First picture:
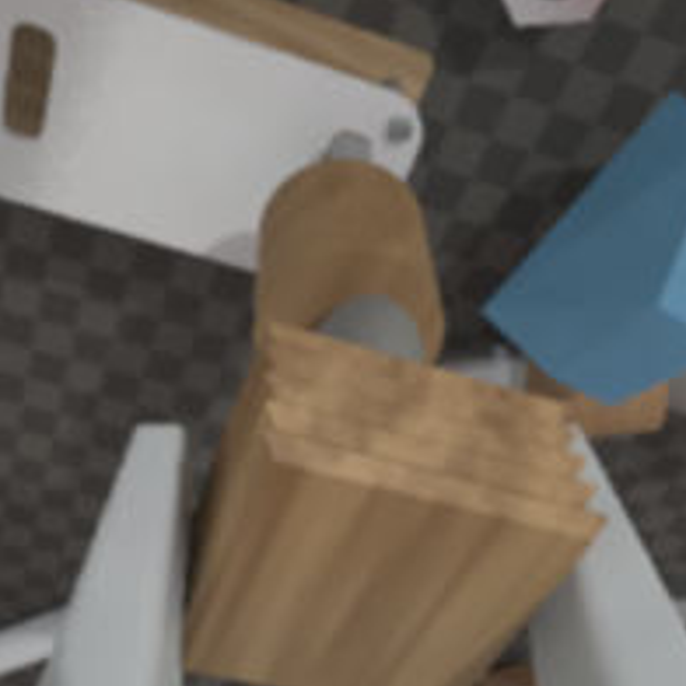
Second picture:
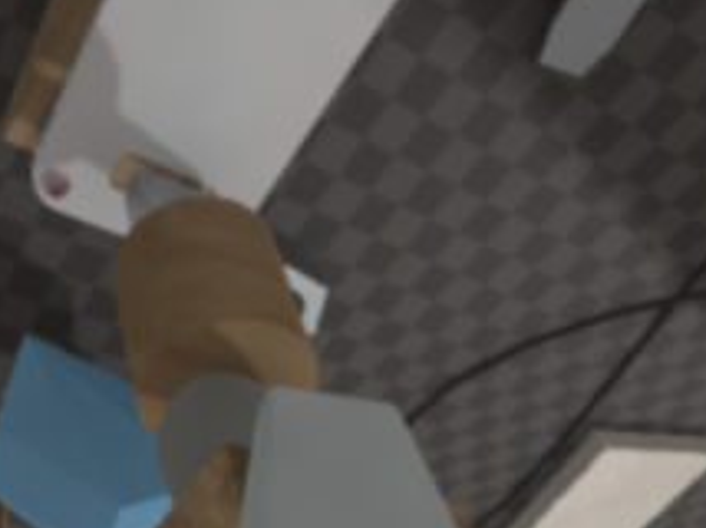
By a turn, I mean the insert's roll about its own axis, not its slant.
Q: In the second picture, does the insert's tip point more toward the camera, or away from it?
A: Away
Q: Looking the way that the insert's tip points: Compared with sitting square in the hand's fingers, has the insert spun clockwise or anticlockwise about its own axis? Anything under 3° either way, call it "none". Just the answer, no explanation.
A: Clockwise
